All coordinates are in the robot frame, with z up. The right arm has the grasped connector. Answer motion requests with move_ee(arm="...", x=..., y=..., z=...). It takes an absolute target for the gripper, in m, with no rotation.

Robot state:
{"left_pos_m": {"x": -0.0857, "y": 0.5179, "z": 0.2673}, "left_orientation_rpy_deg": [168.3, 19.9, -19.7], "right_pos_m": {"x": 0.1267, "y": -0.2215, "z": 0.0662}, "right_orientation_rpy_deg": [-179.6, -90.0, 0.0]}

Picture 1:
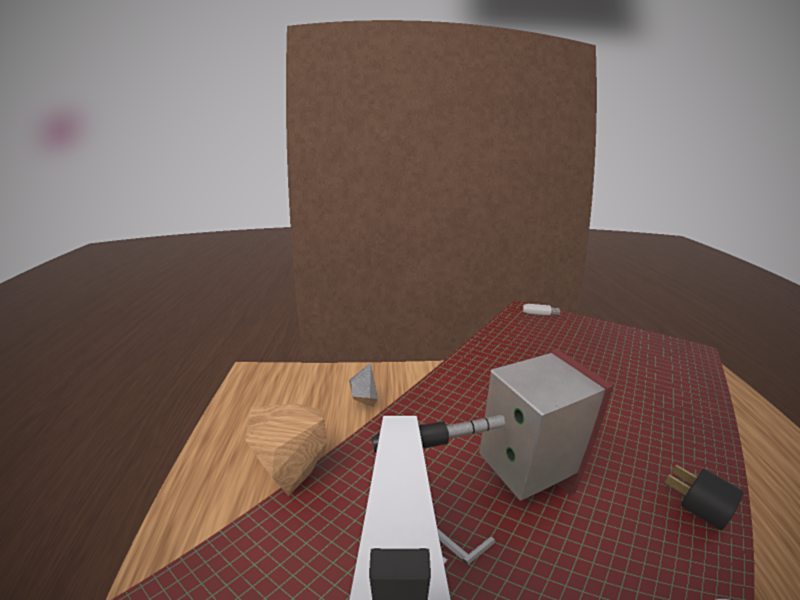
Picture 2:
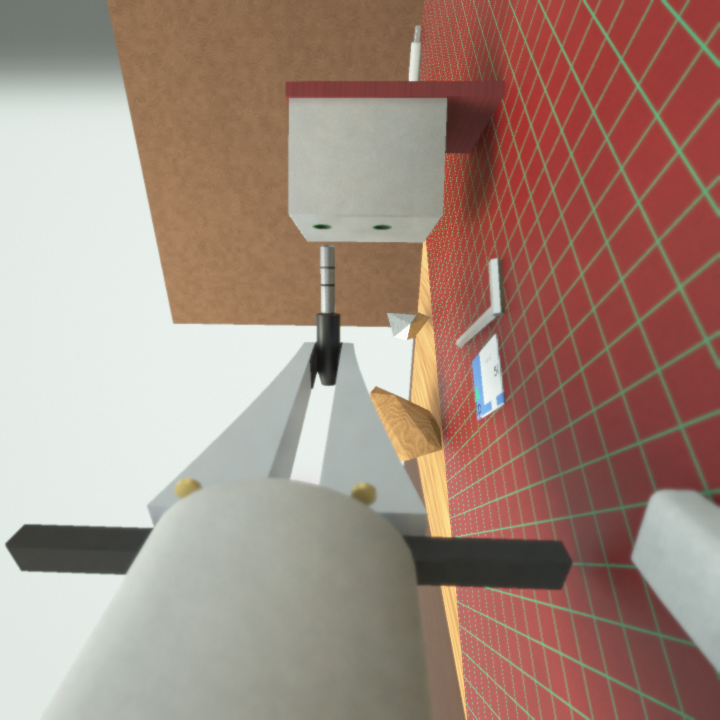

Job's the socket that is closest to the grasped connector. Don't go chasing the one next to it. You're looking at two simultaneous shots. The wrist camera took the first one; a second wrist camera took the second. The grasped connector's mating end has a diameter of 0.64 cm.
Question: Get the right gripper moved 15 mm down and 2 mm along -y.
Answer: move_ee(arm="right", x=0.1267, y=-0.2235, z=0.0512)

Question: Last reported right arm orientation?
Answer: [-179.6, -90.0, 0.0]
